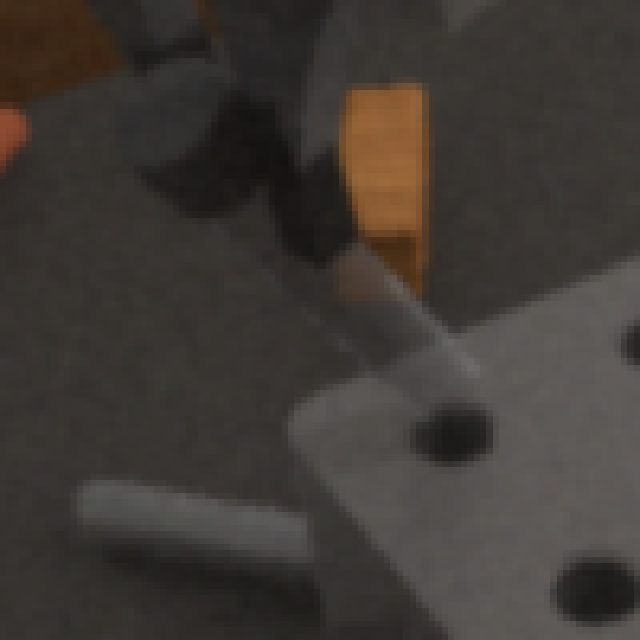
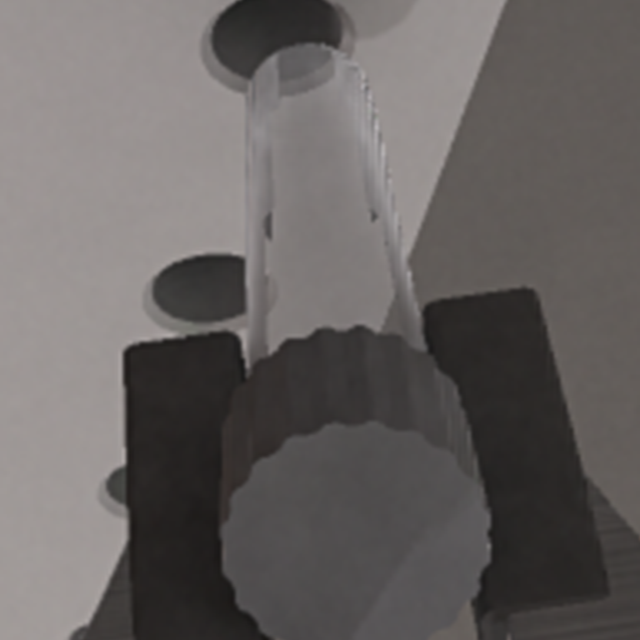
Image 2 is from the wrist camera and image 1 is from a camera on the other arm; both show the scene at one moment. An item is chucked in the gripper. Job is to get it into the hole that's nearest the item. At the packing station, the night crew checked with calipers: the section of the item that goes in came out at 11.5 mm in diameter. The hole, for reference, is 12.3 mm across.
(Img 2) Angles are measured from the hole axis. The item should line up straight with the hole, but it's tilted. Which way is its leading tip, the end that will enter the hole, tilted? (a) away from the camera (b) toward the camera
a

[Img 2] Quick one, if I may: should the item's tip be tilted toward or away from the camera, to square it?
Toward

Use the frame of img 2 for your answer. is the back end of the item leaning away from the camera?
no

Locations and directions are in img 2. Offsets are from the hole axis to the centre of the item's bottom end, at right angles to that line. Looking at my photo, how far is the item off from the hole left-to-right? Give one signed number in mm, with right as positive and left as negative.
+2.0 mm

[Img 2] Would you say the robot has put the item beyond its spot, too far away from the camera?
Yes

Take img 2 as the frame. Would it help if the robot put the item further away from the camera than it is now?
No
